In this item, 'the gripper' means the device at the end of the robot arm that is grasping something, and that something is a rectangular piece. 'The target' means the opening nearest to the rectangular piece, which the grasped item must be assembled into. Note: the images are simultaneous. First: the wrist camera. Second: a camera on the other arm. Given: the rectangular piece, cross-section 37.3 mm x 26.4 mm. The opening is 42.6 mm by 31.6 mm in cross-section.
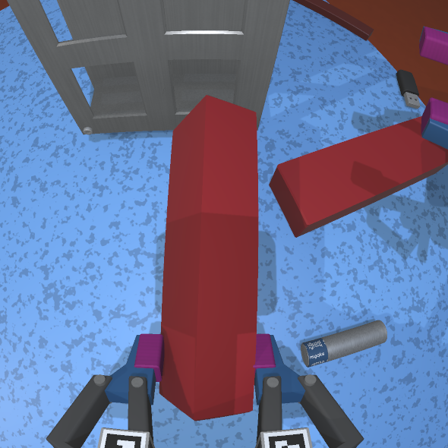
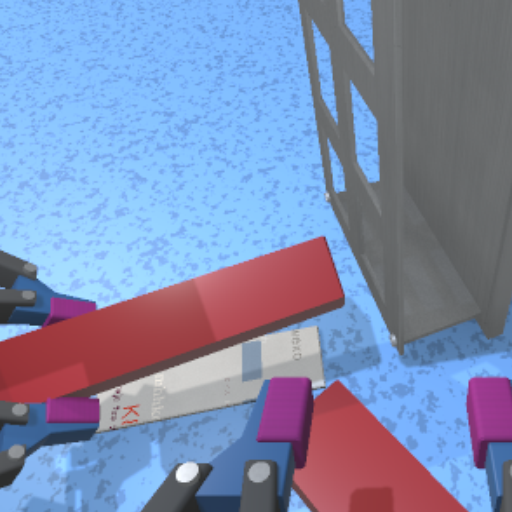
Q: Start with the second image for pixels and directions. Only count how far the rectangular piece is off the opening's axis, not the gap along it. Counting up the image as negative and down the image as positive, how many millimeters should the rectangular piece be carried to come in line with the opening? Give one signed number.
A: -4.8 mm
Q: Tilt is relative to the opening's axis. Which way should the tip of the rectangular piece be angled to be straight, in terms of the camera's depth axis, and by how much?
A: Away from the camera, 4°
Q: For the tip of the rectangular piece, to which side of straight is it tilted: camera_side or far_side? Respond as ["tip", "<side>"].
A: ["tip", "camera_side"]
